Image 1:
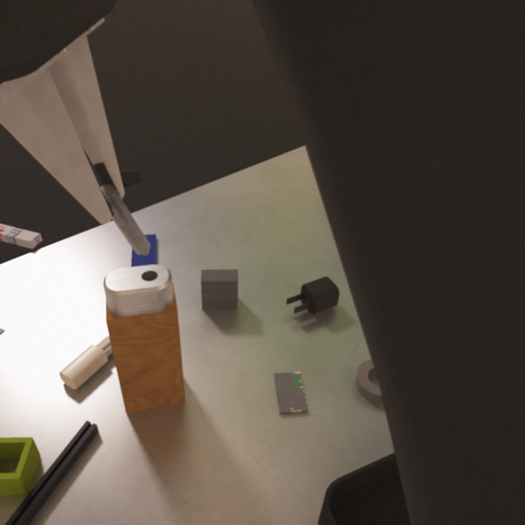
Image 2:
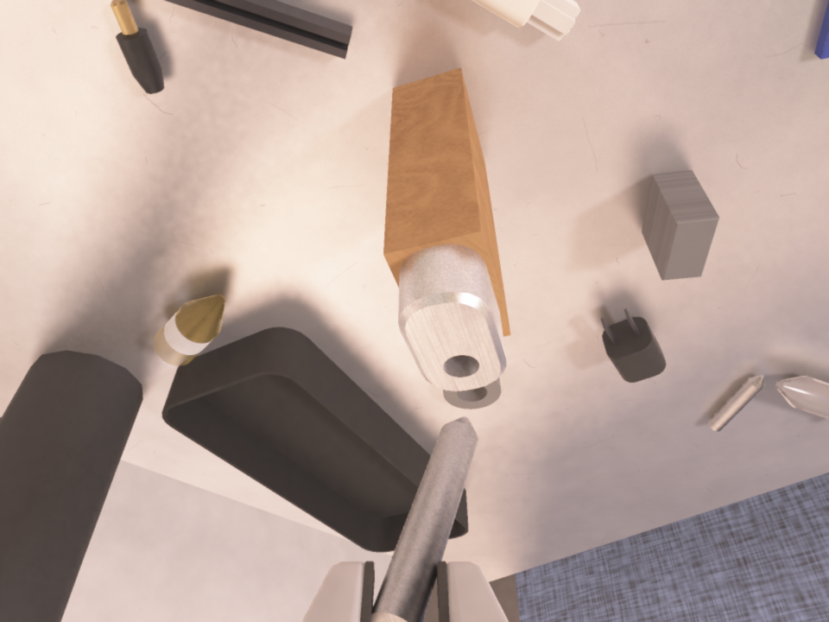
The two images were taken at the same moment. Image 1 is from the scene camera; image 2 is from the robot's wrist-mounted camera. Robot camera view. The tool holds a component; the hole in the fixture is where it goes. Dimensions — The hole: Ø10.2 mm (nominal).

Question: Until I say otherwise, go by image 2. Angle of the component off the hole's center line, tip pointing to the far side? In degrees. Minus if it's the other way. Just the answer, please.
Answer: 14
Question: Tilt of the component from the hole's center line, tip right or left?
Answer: right
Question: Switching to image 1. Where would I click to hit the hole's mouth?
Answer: (149, 275)
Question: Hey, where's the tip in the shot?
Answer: (146, 253)
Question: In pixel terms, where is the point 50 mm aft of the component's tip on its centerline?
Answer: (110, 199)
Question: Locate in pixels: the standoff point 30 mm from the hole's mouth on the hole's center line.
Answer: (144, 236)
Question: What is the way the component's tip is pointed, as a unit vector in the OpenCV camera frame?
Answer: [0.18, 0.54, 0.82]
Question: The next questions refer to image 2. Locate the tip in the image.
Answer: (464, 420)
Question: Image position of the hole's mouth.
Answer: (461, 366)
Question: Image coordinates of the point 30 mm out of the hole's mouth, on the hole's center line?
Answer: (467, 464)
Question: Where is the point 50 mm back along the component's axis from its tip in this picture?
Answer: (403, 599)
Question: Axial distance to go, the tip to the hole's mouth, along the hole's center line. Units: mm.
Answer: 17.6 mm
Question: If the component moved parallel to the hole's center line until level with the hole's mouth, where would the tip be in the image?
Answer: (461, 365)
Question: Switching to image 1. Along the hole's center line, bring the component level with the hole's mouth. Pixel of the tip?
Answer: (149, 275)
